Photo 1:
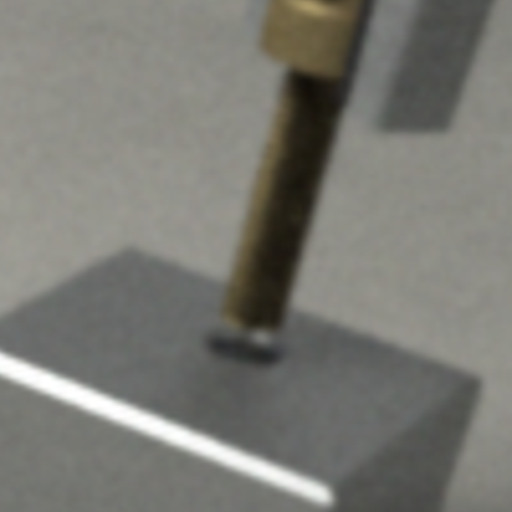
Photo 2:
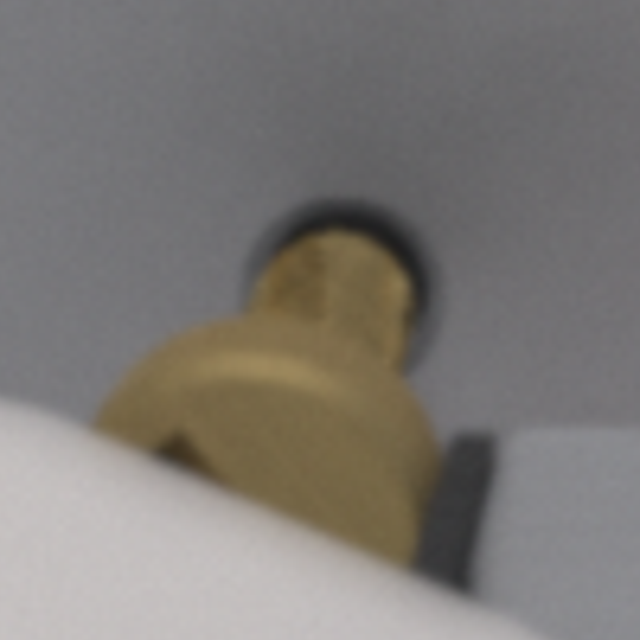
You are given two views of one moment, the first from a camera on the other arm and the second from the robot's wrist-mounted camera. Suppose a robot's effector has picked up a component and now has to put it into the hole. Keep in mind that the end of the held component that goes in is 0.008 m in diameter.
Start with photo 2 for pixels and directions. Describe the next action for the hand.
It's lined up and straight, so guide it straight in.
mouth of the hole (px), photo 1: (244, 346)
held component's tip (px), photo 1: (251, 320)
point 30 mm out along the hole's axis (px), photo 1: (311, 111)
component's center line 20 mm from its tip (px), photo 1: (294, 163)
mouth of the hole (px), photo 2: (342, 297)
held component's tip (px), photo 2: (334, 311)
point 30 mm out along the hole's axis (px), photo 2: (274, 456)
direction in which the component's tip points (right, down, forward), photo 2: [-0.01, -0.20, 0.98]
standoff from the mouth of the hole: 3.5 mm
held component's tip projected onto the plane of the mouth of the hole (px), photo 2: (341, 294)
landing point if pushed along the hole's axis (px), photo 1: (243, 346)
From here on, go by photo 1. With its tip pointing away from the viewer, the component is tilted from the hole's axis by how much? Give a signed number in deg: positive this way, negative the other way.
0
